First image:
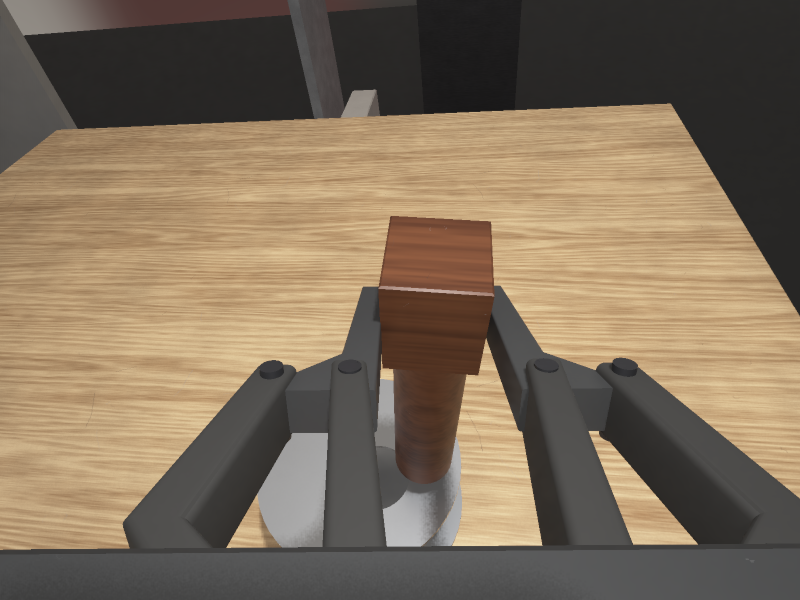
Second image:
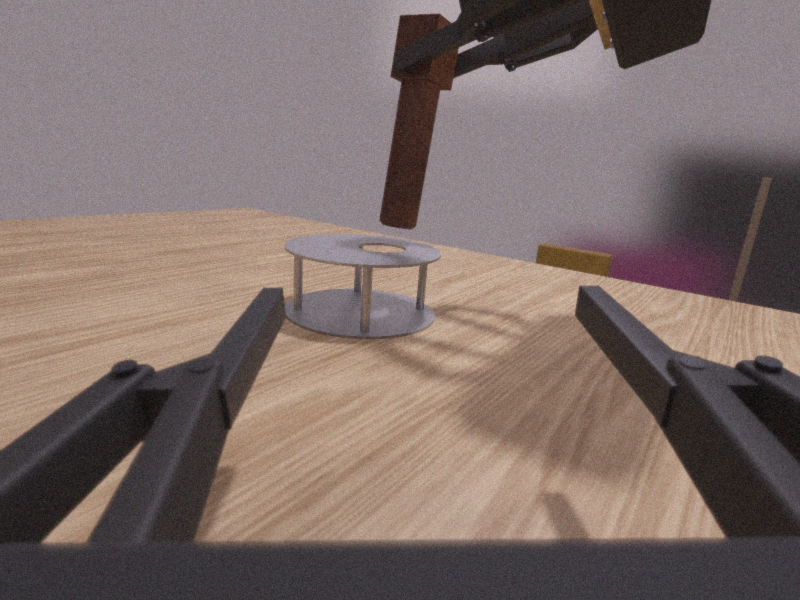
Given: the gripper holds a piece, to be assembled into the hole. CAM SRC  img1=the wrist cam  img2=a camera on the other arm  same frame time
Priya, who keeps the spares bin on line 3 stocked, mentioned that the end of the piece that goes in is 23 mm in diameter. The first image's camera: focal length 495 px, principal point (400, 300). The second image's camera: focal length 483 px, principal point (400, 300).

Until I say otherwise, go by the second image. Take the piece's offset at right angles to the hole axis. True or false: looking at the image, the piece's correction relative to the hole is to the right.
False

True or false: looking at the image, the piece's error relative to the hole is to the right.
True

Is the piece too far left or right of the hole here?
right

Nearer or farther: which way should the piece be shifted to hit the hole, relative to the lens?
Nearer

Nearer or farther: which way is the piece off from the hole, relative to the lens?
Farther

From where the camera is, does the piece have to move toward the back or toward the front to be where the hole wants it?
front

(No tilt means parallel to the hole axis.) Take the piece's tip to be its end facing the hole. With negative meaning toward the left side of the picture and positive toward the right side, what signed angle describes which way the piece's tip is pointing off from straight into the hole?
-6°

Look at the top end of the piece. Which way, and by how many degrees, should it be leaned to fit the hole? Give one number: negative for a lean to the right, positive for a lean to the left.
+6°

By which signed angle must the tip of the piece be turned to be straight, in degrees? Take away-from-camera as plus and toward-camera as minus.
+3°

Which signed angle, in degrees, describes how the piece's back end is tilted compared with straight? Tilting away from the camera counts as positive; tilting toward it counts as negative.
+3°

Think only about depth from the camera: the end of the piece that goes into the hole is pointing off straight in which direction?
Toward the camera
